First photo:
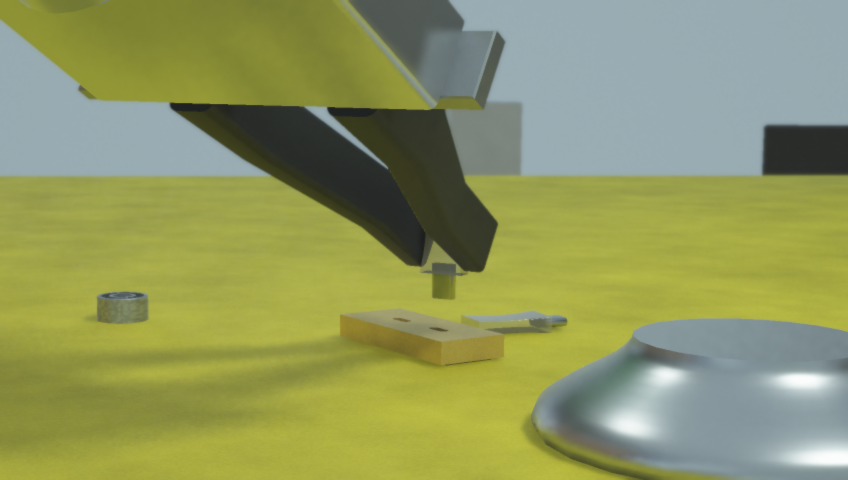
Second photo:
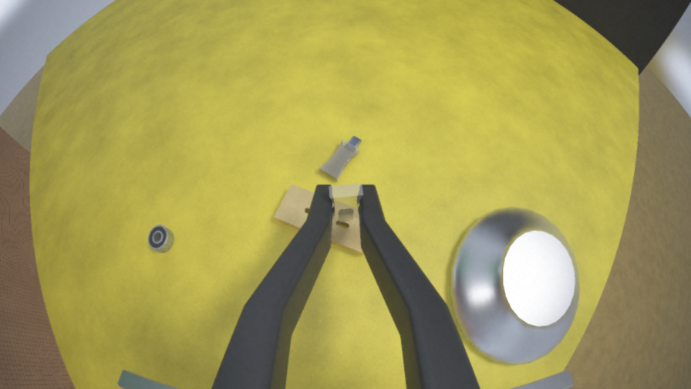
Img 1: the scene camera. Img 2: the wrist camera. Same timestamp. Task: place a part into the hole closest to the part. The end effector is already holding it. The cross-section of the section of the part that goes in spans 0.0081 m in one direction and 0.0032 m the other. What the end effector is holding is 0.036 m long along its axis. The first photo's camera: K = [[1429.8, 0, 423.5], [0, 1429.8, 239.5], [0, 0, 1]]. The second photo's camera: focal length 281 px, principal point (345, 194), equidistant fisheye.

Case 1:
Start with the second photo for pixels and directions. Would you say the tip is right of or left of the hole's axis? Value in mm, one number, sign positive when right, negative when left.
+2
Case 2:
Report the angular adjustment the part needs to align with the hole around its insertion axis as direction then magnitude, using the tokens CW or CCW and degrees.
CW 28
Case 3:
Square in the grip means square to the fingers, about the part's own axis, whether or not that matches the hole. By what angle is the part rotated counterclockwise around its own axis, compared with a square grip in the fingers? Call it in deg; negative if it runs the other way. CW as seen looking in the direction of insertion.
+6
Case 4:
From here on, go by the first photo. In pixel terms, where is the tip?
(443, 298)
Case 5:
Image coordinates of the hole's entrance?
(438, 329)
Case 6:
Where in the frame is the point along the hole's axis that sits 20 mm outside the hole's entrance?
(439, 267)
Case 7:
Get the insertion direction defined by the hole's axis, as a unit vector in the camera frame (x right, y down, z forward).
[-0.01, 0.99, 0.11]
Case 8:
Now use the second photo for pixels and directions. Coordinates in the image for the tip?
(345, 219)
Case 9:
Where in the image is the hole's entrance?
(342, 224)
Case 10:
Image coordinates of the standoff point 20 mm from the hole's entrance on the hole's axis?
(342, 211)
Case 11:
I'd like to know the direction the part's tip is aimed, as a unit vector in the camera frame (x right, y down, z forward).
[0.00, 0.42, 0.91]
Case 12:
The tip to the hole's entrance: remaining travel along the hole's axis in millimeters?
10 mm
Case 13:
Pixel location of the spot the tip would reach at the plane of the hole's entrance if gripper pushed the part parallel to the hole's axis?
(345, 225)
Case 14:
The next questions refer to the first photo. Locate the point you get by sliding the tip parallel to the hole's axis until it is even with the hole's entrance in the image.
(443, 330)
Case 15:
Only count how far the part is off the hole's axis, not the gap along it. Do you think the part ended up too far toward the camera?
Yes
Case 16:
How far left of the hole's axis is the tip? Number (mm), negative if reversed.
-1
